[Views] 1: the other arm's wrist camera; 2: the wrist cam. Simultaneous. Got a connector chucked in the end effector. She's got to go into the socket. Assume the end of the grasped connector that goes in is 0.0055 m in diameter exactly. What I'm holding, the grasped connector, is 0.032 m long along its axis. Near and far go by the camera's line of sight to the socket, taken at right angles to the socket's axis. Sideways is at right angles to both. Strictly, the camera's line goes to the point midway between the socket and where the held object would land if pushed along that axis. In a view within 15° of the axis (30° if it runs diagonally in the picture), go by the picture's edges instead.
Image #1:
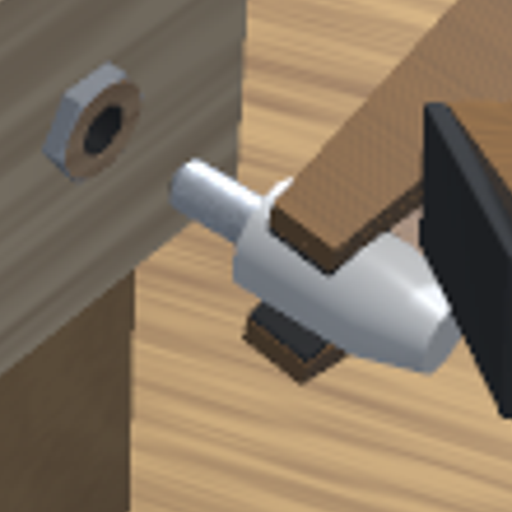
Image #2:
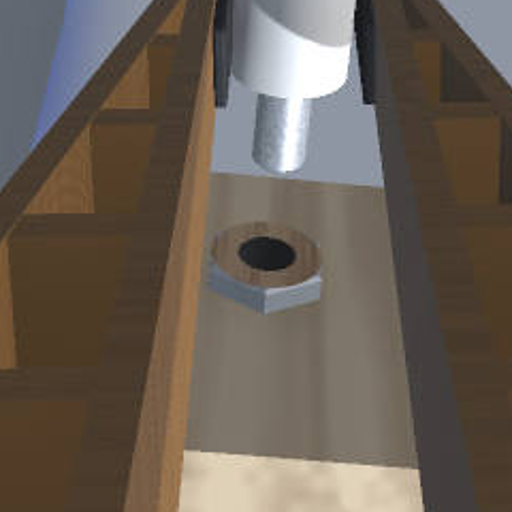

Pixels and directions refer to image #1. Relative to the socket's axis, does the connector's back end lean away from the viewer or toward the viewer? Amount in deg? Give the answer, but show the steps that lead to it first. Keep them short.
If it were straight, the connector would be seen about 63° from end-on
It's seen about 66° from end-on
Its back end leans 66 - 63 = 3° away from the viewer, so its tip points toward the viewer
=> away, 3 degrees
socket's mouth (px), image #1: [103, 130]
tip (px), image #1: [180, 180]
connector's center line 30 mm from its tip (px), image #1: [429, 329]
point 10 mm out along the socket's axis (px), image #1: [176, 177]
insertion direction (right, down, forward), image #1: [-0.71, -0.40, 0.58]
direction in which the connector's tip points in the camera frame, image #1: [-0.75, -0.39, 0.54]
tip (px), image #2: [277, 163]
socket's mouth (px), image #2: [266, 253]
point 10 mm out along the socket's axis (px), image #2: [277, 167]
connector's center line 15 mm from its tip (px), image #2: [291, 31]
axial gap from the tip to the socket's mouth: 10.6 mm
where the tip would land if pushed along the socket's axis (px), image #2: [267, 253]
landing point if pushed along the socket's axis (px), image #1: [103, 130]

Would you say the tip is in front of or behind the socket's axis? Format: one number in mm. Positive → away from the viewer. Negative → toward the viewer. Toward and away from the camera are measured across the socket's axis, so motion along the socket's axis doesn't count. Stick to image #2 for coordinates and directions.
0.0
